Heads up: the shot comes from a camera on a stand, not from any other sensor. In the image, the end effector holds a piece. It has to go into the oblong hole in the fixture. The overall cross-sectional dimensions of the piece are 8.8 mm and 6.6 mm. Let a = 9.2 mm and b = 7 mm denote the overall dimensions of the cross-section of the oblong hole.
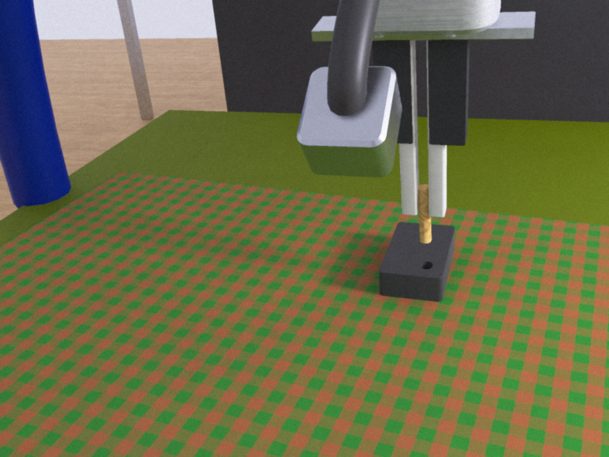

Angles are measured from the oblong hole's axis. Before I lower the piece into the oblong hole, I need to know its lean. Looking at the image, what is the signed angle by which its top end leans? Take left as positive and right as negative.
2°
